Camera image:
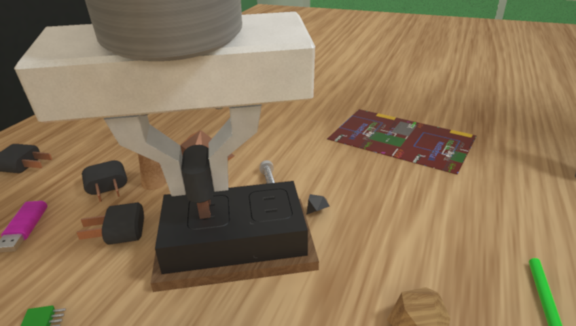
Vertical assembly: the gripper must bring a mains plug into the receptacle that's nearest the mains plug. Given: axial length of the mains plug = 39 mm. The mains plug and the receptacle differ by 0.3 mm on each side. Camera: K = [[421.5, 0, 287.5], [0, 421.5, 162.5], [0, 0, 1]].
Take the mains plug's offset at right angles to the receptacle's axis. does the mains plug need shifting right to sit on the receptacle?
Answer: yes
